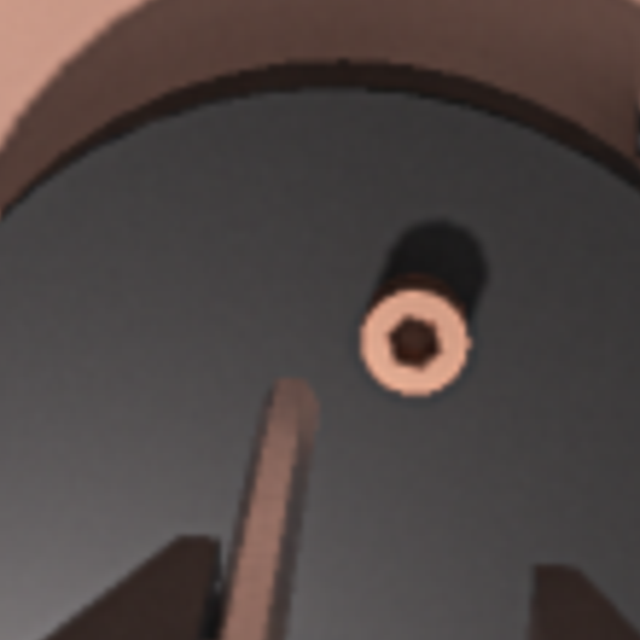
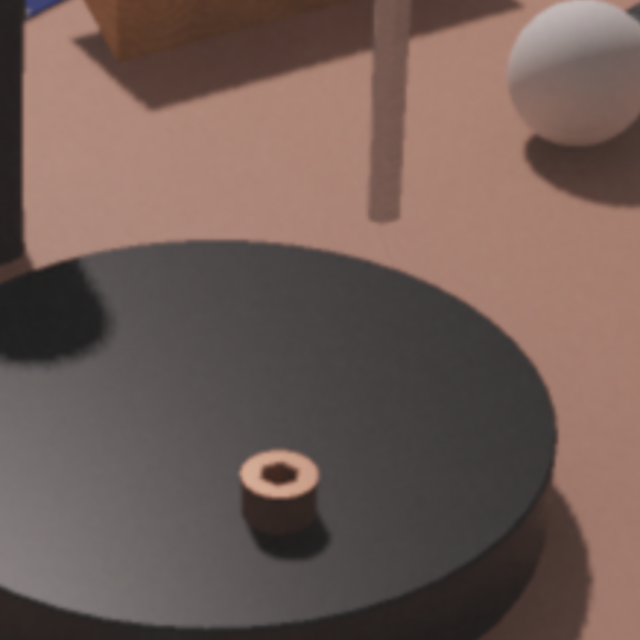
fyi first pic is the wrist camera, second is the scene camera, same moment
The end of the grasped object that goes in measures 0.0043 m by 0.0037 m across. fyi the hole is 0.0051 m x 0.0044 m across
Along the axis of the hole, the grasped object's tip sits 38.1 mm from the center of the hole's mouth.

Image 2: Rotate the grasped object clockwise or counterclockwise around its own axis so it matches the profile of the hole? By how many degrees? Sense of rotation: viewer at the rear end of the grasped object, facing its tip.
Hard to tell from this view: probably between 18° clockwise and 13° counterclockwise. A closer look or another angle would help.
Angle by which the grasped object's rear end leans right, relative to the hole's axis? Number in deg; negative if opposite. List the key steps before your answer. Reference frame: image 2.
Tip at [382, 216]
20 mm back along its center line: [390, 60]
If it were straight, that would be at [391, 60]
The difference has a component of 1.5 px left
At about 8.87 px/mm, that's 1.5 / 8.87 = 0.2 mm
Its rear end leans asin(0.2 / 20) = 1° that way, so its tip points right
Answer: -1
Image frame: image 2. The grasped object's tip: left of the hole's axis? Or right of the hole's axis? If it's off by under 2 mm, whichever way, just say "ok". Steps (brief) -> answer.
Tip at [382, 216], hole at [279, 473]
Gap along the axis ≈ 38.1 mm
Pushed straight in, it lands at [368, 473]
Its miss has a component of 88.9 px right
Scale that way ≈ 7.64 px/mm
Offset = 88.9 / 7.64 = 11.6 mm
Answer: Right
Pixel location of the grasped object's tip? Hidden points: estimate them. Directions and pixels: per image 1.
[291, 401]
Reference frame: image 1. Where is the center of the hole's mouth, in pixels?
[414, 342]
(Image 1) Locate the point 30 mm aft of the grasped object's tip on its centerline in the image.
[260, 566]
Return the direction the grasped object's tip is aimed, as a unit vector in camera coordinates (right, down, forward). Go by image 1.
[0.06, -0.13, 0.99]
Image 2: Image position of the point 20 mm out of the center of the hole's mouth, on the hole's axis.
[282, 345]
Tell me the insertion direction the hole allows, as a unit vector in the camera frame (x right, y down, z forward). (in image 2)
[0.02, 0.79, 0.61]
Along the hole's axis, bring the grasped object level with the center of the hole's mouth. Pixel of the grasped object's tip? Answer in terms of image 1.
[317, 269]
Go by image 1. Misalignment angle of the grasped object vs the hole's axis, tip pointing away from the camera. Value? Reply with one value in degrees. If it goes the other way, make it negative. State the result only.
0
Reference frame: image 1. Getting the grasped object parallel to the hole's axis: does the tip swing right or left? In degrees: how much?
0°
